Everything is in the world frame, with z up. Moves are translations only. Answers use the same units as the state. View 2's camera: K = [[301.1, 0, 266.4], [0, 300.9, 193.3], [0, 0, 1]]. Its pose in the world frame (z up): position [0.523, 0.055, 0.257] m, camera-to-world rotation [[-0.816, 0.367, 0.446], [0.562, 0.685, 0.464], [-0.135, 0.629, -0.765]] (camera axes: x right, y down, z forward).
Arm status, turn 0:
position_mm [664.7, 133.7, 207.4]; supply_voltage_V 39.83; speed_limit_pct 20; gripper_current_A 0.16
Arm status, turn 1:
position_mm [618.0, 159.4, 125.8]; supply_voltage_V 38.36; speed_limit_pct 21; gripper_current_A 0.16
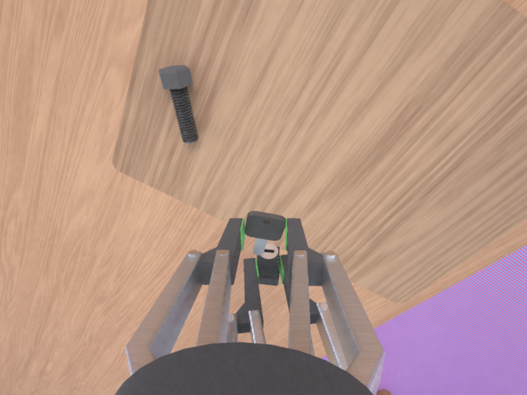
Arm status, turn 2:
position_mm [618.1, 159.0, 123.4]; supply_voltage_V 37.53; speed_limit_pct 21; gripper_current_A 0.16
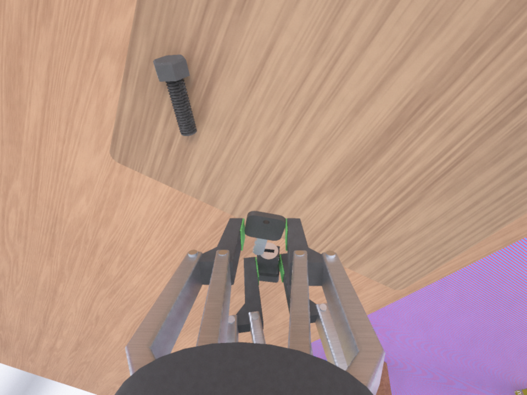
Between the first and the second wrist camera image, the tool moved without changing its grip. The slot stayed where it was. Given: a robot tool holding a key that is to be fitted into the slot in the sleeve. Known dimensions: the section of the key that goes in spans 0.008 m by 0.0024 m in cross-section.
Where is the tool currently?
[618.1, 159.0, 123.4]
